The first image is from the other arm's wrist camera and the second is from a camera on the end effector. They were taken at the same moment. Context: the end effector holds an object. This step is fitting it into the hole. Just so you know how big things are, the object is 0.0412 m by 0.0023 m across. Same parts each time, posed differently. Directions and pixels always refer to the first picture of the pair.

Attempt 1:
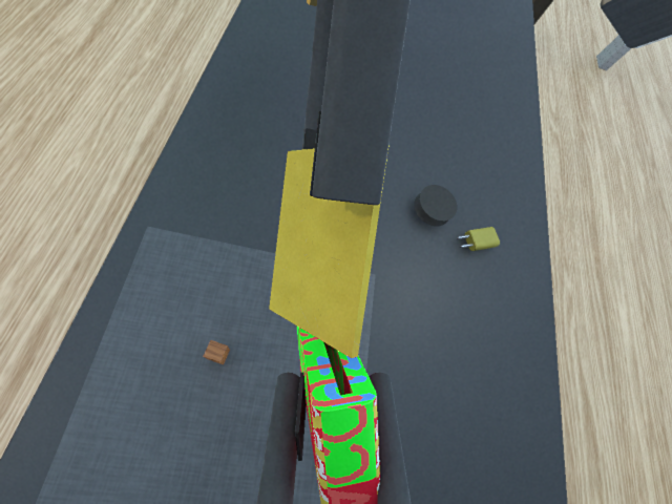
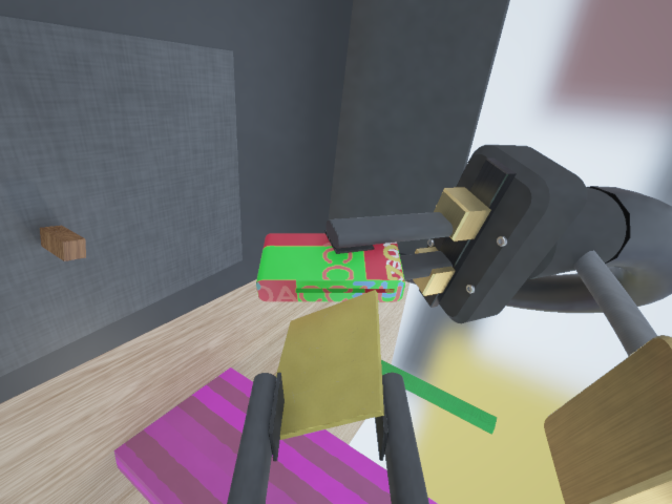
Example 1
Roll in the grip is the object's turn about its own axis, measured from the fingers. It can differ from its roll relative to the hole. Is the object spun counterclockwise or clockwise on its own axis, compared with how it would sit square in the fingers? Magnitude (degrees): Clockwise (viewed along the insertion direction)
Counterclockwise, 29°

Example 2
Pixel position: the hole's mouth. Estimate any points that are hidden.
(331, 348)

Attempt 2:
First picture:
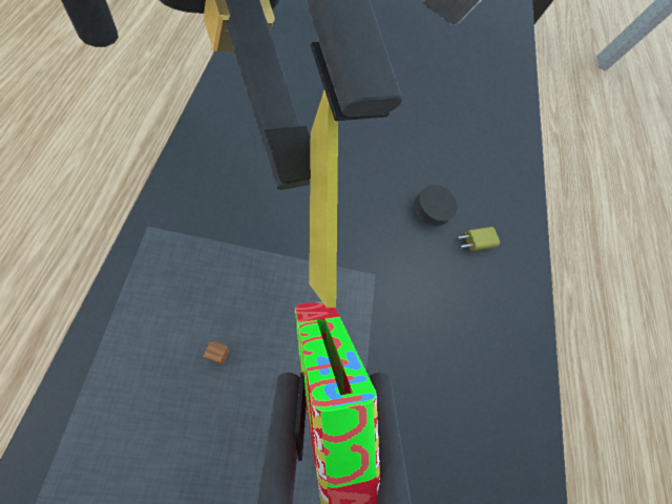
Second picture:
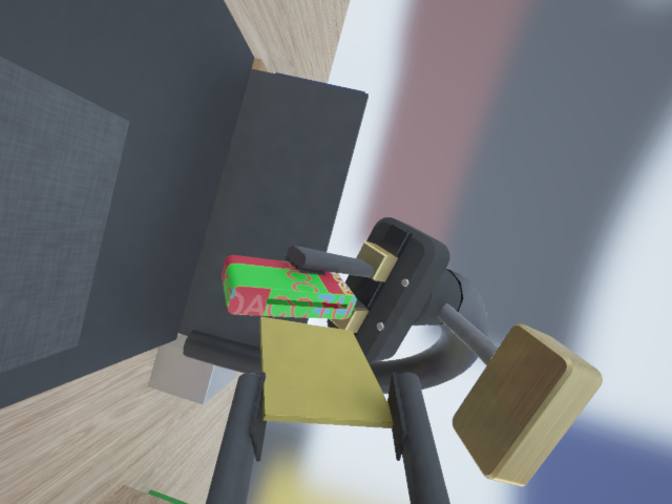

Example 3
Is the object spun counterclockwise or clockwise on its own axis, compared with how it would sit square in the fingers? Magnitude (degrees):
Clockwise, 17°

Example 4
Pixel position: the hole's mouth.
(331, 348)

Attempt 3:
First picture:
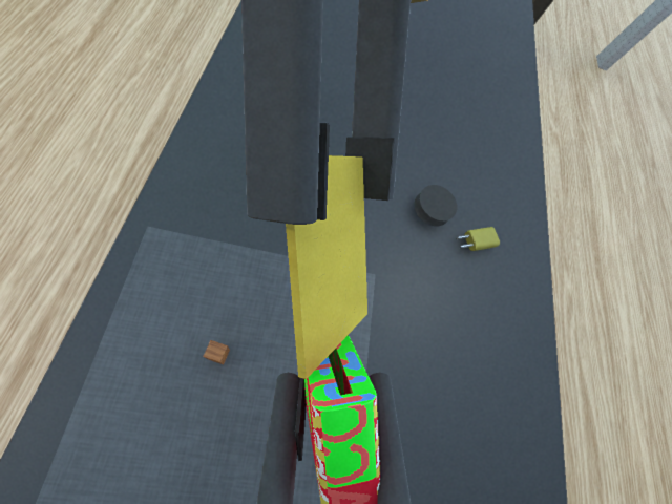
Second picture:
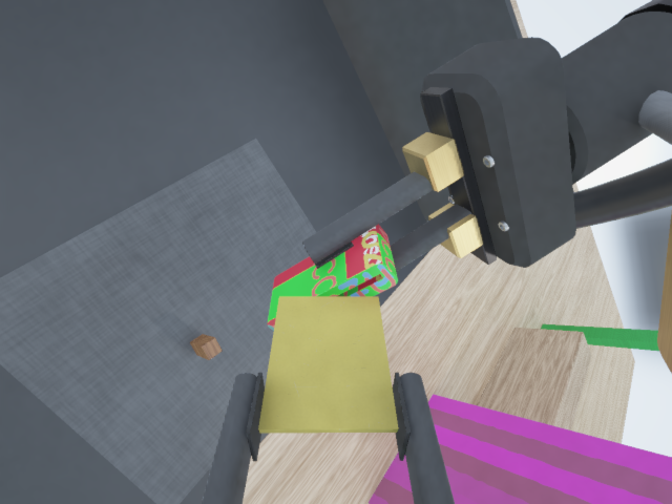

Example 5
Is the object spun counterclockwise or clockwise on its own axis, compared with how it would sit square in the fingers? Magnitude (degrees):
0°

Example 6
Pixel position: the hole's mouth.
(331, 348)
